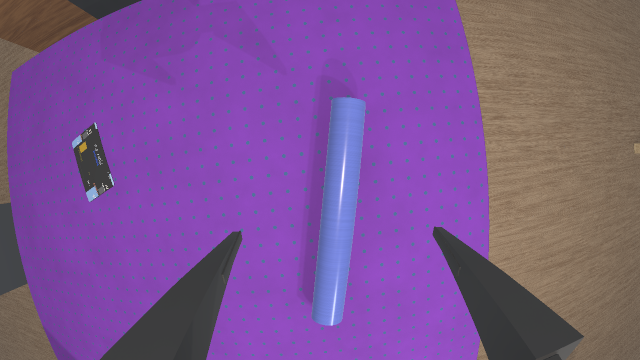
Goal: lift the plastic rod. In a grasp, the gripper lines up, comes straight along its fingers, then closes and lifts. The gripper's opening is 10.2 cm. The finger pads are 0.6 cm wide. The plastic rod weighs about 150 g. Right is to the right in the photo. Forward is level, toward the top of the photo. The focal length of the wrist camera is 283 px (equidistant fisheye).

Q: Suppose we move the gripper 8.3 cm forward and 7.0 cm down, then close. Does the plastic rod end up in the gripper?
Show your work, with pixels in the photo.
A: Open fingertips: [265, 104] and [398, 103]
Their height above the table: 6.1 cm
Way in: clear.
Between the pads: nothing. They close 3.1 cm short of it.
Answer: No

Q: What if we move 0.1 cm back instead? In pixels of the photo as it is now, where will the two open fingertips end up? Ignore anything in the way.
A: [241, 236] and [432, 231]

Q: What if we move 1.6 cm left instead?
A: [213, 233] and [404, 231]

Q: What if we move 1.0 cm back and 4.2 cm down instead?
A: [258, 234] and [408, 231]

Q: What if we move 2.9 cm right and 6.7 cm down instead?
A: [304, 213] and [434, 210]

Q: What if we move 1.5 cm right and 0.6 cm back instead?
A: [270, 246] and [456, 239]

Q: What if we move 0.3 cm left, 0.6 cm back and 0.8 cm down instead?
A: [240, 241] and [422, 237]

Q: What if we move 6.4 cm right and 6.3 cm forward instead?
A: [366, 112] and [524, 121]

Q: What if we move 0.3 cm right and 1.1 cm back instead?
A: [247, 254] and [435, 249]
